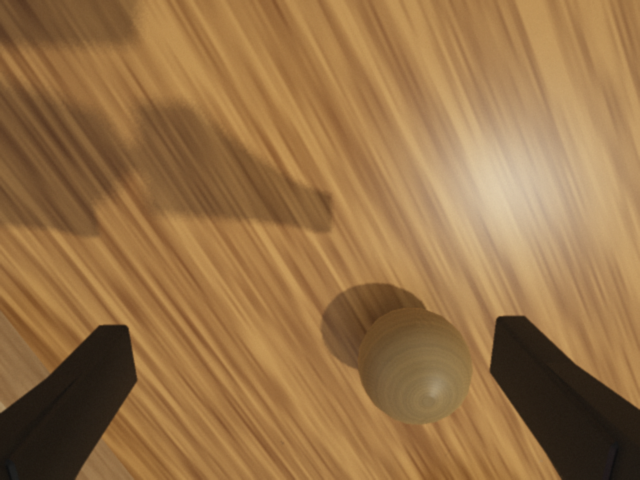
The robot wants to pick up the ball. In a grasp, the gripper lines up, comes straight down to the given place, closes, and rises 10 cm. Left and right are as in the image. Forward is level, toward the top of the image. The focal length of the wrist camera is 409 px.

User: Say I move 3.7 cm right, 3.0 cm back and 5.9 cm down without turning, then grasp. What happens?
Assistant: It's held firmly, and lifts cleanly.

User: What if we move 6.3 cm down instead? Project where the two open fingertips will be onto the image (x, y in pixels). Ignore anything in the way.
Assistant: (202, 259) and (421, 255)

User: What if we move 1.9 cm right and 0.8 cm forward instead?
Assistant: (214, 323) and (577, 315)

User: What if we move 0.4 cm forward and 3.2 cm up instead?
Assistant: (45, 444) and (580, 429)
